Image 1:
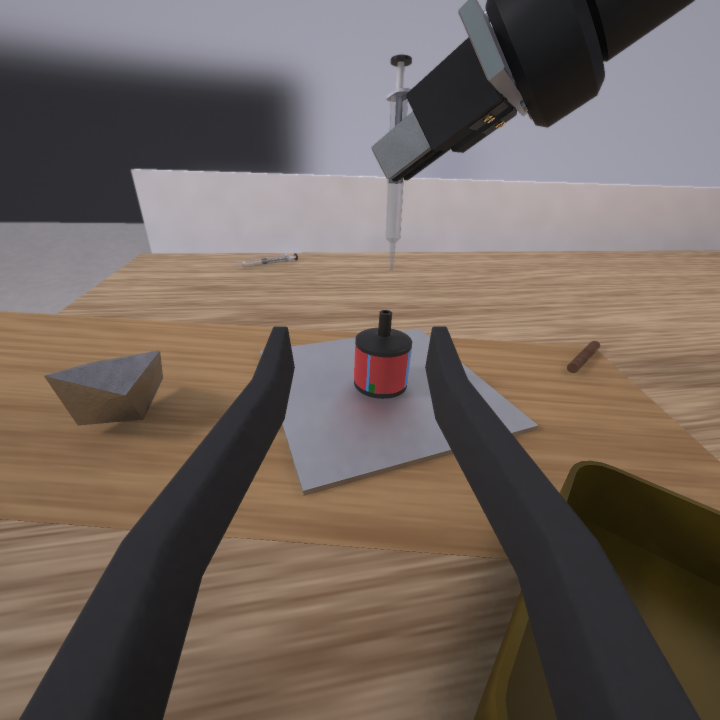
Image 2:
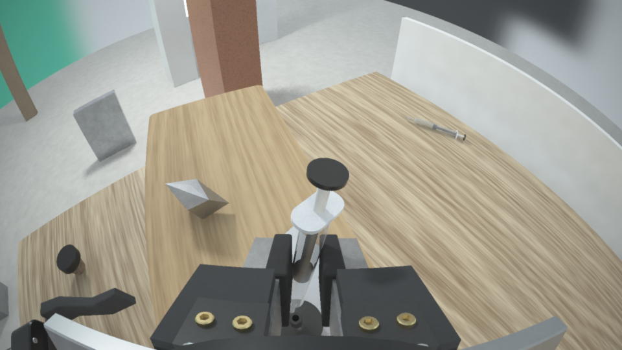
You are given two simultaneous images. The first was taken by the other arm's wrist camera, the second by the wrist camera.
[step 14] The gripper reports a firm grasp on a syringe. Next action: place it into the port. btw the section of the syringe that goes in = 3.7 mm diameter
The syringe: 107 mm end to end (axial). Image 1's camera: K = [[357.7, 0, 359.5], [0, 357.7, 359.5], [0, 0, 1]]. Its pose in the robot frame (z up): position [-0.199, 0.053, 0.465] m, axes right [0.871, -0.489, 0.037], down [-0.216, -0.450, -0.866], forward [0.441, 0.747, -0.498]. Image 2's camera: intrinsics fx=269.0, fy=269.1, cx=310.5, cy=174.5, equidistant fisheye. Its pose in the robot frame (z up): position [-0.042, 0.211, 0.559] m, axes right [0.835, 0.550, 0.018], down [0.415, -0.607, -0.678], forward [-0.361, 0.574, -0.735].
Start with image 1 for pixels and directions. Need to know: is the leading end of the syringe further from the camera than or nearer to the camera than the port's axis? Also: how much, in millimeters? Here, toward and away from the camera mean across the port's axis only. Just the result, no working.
1.8 mm nearer
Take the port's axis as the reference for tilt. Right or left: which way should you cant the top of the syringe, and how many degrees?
Right, 2 degrees
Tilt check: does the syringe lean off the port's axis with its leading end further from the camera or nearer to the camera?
nearer
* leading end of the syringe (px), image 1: [391, 269]
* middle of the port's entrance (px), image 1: [385, 312]
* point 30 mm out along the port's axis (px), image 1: [389, 268]
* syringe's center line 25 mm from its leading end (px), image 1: [393, 227]
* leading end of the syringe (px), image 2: [291, 310]
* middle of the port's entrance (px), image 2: [295, 318]
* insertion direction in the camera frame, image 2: [-0.02, 0.68, 0.74]
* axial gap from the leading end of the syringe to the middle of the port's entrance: 29.9 mm
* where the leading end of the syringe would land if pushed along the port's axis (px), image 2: [293, 320]
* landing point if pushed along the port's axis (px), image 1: [387, 313]
